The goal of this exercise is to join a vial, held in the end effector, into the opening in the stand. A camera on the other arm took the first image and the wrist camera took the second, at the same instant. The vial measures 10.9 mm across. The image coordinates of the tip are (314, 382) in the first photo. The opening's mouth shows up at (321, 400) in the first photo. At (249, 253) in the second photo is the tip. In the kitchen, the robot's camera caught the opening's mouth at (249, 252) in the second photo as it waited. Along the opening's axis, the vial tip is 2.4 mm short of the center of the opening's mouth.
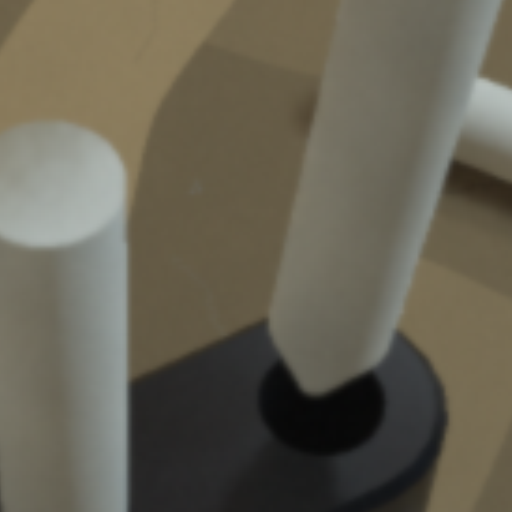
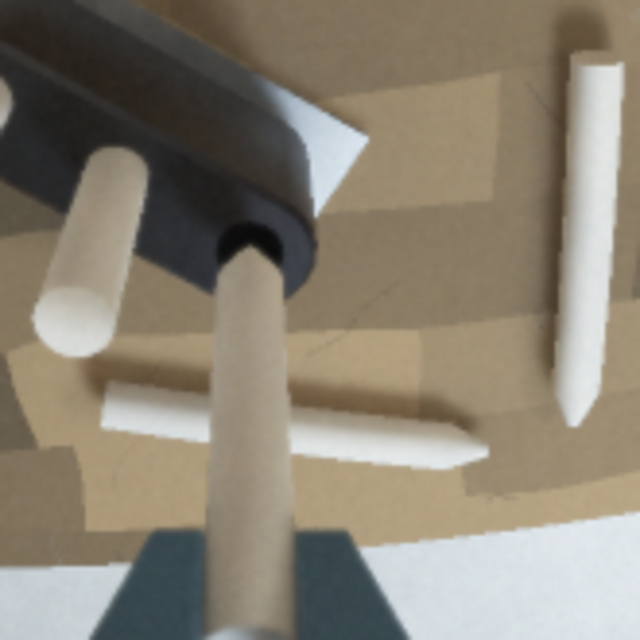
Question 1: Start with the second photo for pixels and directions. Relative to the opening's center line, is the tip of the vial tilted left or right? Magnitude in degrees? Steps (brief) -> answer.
Tip at (249, 253)
50 mm back along its center line: (249, 441)
If it were straight, that would be at (245, 420)
The difference has a component of 5.1 px right
At about 7.43 px/mm, that's 5.1 / 7.43 = 0.7 mm
Its rear end leans asin(0.7 / 50) = 1° that way, so its tip points left
Final answer: left, 1°

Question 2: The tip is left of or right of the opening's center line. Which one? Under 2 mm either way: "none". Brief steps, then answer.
Tip at (249, 253), opening at (249, 252)
Gap along the axis ≈ 2.4 mm
Pushed straight in, it lands at (249, 247)
Its miss has a component of 0.2 px left
Scale that way ≈ 5.78 px/mm
Offset = 0.2 / 5.78 = 0.0 mm
Final answer: none

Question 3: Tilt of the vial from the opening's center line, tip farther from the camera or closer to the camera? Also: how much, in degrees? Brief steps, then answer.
If it were straight, the vial would be seen about 27° from end-on
It's seen about 31° from end-on
Its rear end leans 31 - 27 = 4° farther from the camera, so its tip points closer to the camera
Final answer: closer, 4°

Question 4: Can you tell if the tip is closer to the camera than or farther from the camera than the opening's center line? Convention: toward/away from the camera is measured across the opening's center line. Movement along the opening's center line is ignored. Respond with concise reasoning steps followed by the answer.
The second photo: tip at (249, 253), opening at (249, 252)
The first photo: tip at (314, 382), opening at (321, 400)
Let g be the gap along the axis, d the offset away from the second photo's camera, and s the offset to the right in the second photo
s ≈ 0.0 mm
In the second photo it looks 0.2 mm out along the axis: 0.45 g + 0.89 d = 0.2
In the first photo it looks 1.6 mm out along the axis: 0.54 g - 0.31 d + 0.79 s = 1.6
Solving: g = 2.4 mm, d = -1.0 mm
Final answer: closer

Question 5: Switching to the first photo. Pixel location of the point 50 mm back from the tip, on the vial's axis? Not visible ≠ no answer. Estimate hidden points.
(414, 20)

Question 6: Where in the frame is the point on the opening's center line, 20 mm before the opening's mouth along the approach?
(340, 274)

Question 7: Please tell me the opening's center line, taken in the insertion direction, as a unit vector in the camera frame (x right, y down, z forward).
[-0.05, 0.61, 0.79]

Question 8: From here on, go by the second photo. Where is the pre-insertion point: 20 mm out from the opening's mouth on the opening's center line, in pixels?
(248, 309)

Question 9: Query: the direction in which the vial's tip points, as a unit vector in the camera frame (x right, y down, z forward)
[0.00, -0.38, 0.93]

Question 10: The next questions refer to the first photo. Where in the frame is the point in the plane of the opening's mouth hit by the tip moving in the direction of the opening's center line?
(312, 396)

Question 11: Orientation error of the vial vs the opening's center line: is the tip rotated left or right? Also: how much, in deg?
left, 4°
